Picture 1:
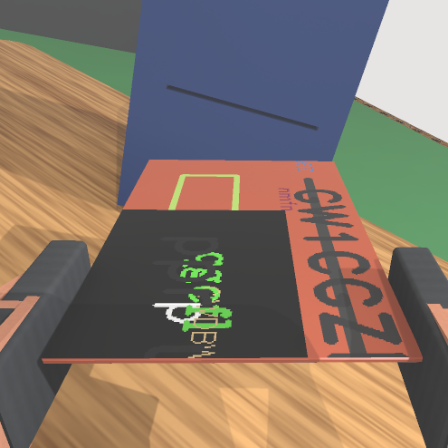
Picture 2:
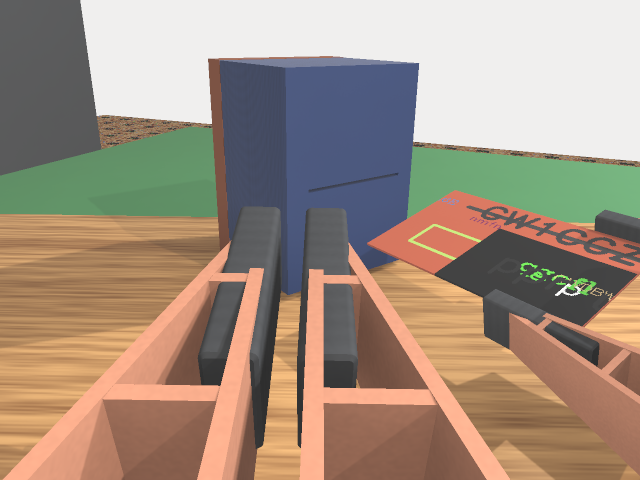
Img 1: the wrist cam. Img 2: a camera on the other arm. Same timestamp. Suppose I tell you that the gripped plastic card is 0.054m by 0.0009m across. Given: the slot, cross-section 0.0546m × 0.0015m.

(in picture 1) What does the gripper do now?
Twist the gripped plastic card 14° clockwise, as seen from its tail end. Move the gripped plastic card 7.3 mm up in the image. Then guide it straight in.
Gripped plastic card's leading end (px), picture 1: (242, 161)
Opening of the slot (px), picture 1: (243, 108)
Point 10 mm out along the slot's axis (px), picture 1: (243, 115)
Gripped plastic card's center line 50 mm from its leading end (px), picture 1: (239, 241)
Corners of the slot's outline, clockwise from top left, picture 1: (169, 85), (316, 126), (315, 130), (168, 89)
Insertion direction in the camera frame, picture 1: [-0.01, -0.52, 0.85]
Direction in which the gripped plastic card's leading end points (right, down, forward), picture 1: [-0.03, -0.53, 0.85]
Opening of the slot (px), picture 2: (356, 182)
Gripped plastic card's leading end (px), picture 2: (413, 215)
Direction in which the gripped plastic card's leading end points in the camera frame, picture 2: [-0.61, -0.30, 0.73]
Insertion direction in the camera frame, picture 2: [-0.59, -0.31, 0.74]
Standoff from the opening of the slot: 35.5 mm
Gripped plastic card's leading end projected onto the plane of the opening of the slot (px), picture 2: (359, 195)
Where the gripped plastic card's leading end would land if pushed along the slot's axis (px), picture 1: (245, 129)
